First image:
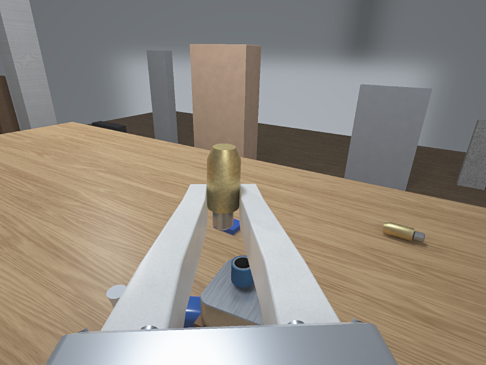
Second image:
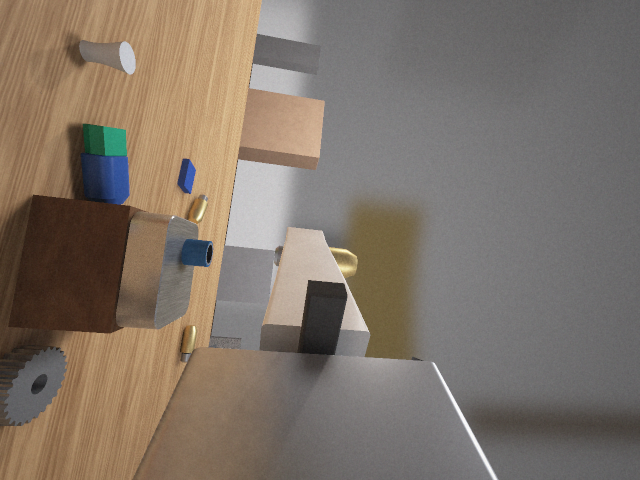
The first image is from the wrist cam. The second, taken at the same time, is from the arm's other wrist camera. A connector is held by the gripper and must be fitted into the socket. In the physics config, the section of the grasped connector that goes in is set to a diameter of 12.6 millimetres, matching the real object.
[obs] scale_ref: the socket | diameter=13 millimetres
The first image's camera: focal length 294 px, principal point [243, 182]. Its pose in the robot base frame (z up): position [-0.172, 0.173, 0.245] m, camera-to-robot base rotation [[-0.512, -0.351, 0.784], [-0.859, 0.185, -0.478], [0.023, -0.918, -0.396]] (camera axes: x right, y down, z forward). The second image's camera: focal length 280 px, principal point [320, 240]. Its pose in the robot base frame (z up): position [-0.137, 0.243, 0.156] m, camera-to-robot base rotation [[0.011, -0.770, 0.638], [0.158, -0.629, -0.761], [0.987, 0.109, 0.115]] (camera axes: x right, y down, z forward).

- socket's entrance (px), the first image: [243, 262]
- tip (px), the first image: [222, 226]
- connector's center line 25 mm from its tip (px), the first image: [223, 188]
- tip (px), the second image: [274, 255]
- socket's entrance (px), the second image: [209, 254]
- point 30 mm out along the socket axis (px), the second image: [254, 258]
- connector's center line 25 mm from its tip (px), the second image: [315, 260]
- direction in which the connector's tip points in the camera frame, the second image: [-0.98, -0.13, -0.11]
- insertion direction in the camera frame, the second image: [-0.99, -0.11, -0.11]
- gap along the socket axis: 45 mm
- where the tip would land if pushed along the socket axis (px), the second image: [198, 247]
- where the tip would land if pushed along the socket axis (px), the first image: [223, 283]
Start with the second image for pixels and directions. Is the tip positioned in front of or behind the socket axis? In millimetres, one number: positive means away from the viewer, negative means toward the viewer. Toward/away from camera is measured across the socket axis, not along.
-25
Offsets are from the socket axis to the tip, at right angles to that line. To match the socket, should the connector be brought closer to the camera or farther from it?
Farther
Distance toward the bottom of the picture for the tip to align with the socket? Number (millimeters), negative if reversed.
+3
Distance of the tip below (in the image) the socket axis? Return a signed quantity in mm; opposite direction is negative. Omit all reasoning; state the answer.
-3
